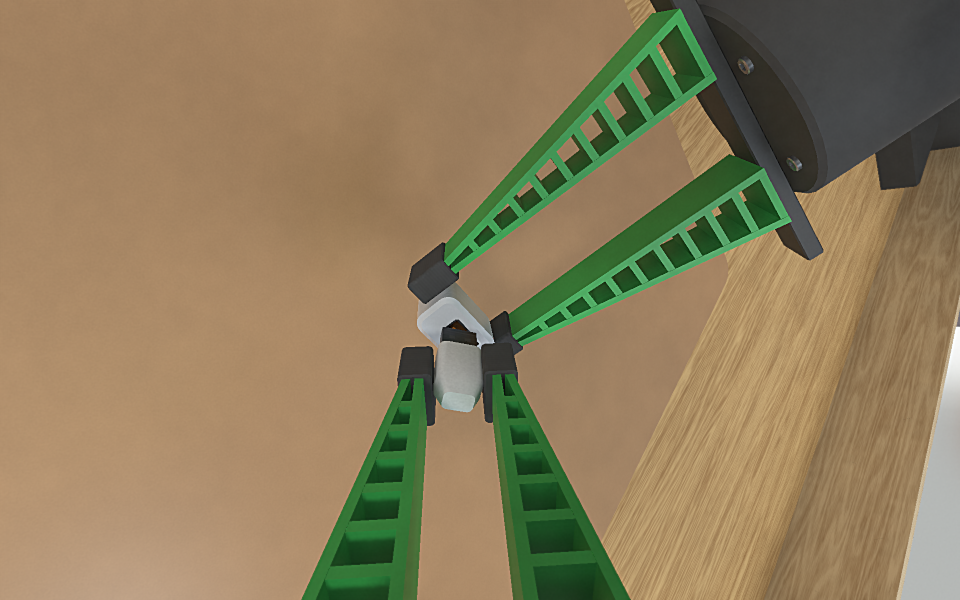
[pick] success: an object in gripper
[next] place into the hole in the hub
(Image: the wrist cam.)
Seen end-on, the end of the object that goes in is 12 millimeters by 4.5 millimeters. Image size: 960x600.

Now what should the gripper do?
Swing the object's tail end 3° to the right and 4° nearer to the camera, pivoting on its tip. Twist it 37° clockwise, as seen from its tail end. Shift the object 2 mm to the right and 2 mm further from the camera. Then push it straight in.
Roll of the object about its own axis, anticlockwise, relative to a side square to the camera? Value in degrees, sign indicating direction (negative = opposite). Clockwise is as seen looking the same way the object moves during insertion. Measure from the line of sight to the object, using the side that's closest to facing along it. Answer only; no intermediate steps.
-12
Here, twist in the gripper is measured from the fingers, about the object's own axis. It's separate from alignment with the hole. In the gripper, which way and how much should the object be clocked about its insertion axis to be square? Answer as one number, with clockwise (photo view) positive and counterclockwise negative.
-15°
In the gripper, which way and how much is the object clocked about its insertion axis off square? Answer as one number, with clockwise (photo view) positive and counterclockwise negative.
15°
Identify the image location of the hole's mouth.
[462, 336]
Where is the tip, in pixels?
[458, 334]
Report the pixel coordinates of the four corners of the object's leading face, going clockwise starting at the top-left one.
[442, 326], [476, 332], [473, 343], [440, 336]
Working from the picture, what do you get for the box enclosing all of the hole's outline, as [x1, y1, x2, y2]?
[445, 320, 479, 352]
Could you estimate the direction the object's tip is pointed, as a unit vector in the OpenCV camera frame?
[-0.04, -0.48, 0.87]
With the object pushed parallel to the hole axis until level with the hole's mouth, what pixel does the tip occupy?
[458, 331]
